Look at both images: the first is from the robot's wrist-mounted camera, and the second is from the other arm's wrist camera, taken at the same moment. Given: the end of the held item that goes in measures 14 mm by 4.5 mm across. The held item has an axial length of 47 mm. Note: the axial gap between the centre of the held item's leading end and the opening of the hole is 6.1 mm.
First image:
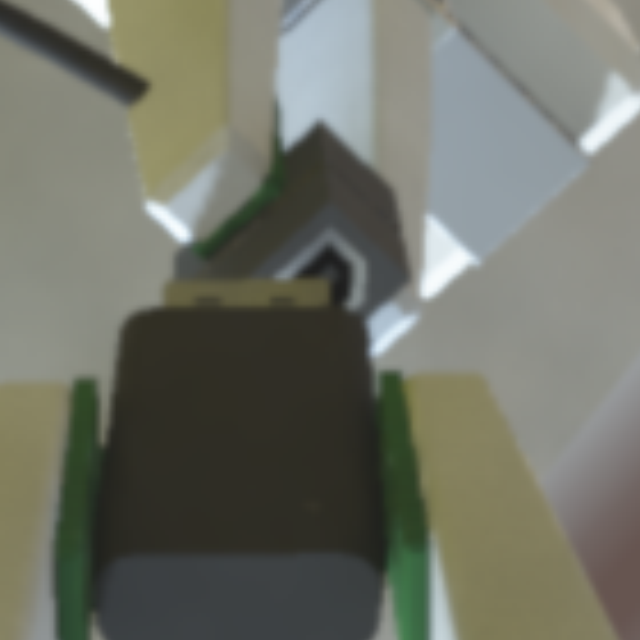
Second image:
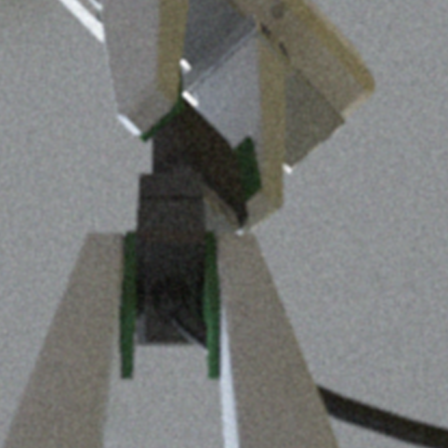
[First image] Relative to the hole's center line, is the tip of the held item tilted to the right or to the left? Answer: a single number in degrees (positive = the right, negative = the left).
+1

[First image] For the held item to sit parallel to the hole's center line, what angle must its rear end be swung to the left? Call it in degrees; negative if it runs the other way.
-1

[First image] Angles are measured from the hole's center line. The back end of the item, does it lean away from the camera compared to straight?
Yes

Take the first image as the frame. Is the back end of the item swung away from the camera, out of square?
Yes

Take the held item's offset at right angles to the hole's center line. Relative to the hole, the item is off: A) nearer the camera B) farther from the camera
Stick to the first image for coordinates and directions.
A

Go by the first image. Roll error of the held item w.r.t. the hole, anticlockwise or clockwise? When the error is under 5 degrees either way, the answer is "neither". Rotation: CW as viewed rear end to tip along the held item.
Clockwise
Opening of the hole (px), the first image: [290, 315]
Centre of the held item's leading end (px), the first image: [246, 302]
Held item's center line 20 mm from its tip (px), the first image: [243, 413]
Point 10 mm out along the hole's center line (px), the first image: [293, 362]
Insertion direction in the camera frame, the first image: [-0.03, -0.36, 0.93]
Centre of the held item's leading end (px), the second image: [202, 212]
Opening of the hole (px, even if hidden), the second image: [170, 226]
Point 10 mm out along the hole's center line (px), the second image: [170, 203]
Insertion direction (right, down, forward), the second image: [0.00, 0.37, -0.93]
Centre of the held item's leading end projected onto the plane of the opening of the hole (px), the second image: [203, 227]
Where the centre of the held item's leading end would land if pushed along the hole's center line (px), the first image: [245, 275]
